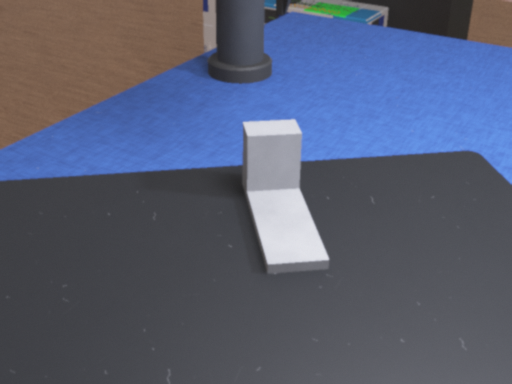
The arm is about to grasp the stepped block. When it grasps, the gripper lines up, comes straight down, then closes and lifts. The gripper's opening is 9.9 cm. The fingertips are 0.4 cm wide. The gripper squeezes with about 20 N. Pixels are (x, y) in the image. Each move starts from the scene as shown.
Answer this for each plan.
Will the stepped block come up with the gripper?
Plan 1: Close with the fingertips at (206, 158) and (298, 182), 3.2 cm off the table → No
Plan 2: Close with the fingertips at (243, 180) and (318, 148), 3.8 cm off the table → No
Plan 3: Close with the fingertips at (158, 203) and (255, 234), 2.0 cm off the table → No
